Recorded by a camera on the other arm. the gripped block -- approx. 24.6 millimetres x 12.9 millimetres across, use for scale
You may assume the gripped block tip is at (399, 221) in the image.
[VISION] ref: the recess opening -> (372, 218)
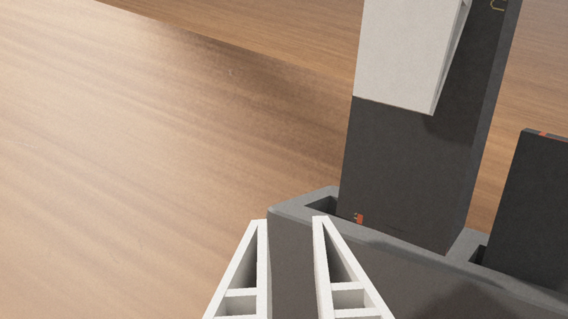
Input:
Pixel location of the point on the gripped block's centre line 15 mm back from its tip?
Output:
(411, 160)

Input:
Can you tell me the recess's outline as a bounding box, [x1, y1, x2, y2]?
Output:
[303, 195, 438, 245]

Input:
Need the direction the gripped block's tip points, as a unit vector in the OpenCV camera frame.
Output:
[-0.08, 0.87, 0.48]

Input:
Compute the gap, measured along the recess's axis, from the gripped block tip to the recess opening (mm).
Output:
6

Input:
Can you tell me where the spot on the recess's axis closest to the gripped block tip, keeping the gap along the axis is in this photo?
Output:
(377, 195)

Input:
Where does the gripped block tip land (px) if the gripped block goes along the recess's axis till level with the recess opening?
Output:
(392, 246)

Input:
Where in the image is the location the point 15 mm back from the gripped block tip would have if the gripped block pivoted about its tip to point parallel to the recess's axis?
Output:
(417, 154)

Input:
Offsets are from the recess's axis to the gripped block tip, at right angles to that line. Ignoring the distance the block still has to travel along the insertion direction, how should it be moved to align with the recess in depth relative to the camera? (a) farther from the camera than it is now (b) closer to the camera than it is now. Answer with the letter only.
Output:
a

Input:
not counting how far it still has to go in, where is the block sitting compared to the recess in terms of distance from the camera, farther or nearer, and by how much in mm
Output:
nearer, 19 mm

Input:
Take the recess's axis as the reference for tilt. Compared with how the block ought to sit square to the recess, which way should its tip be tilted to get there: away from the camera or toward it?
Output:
Toward it

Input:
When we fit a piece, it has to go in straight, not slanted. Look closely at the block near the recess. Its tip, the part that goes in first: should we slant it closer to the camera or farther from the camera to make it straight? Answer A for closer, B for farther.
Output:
A

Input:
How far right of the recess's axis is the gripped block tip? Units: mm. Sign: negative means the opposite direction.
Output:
6

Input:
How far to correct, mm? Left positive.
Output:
6 mm

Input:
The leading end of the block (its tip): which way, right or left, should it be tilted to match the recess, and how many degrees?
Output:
Left, 3°

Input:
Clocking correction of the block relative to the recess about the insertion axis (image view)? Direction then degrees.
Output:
CCW 3 deg
